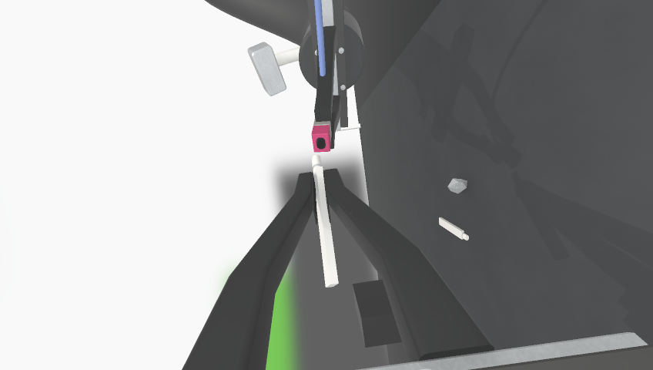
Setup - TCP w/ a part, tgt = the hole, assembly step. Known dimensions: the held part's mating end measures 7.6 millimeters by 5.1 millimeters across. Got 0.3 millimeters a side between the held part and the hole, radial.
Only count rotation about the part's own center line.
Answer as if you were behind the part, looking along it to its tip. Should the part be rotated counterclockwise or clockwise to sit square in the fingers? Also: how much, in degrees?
Counterclockwise, 14.4°
